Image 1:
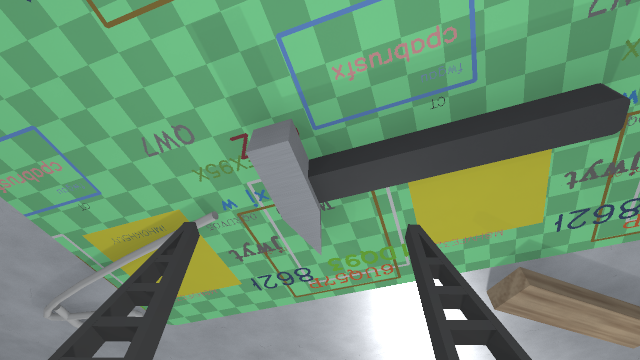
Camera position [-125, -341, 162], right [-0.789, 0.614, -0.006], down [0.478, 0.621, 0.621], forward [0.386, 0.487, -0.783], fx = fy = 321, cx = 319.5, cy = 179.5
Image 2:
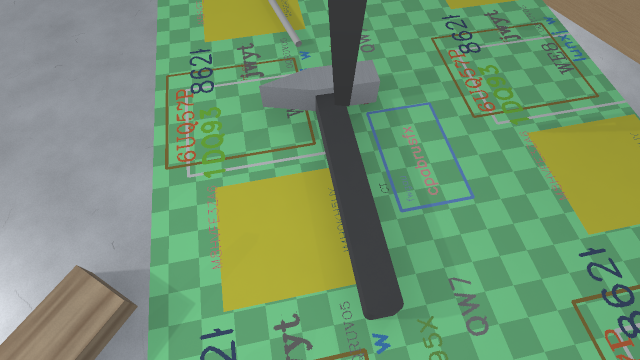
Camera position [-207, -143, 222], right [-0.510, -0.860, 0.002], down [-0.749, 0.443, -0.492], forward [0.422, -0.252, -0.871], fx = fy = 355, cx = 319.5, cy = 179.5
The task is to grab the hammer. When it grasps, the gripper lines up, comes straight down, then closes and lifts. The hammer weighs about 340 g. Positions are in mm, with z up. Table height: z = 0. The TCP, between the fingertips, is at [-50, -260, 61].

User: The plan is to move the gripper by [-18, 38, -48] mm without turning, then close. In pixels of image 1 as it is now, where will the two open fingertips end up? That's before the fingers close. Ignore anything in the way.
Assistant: [289, 192] and [445, 194]

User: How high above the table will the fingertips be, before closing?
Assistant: 13 mm

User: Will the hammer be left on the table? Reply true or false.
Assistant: true

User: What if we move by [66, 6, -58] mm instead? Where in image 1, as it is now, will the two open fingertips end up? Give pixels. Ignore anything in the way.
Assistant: [169, 211] and [308, 212]

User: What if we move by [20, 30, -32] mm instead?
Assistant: [232, 230] and [390, 231]
